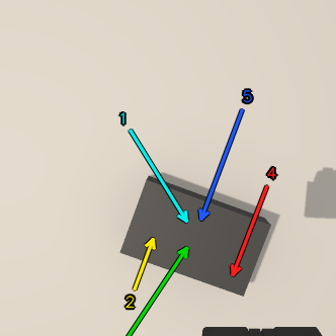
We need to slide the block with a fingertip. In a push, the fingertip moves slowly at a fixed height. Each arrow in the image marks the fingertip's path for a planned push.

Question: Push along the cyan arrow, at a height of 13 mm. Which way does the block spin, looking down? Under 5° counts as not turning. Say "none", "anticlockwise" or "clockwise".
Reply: anticlockwise
